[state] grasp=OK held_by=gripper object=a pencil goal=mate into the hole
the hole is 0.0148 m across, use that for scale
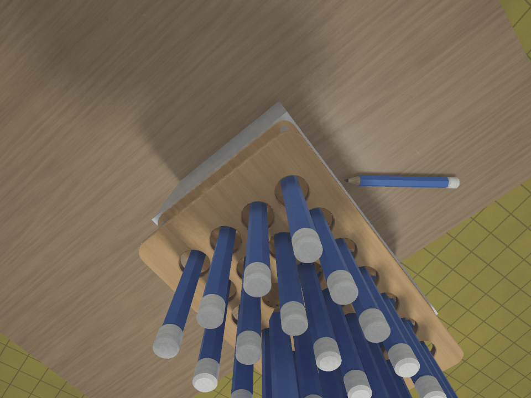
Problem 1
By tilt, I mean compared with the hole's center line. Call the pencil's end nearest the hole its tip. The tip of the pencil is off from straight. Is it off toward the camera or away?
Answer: away
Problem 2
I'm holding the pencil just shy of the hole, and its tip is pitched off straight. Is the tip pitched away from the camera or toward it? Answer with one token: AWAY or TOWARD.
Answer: AWAY
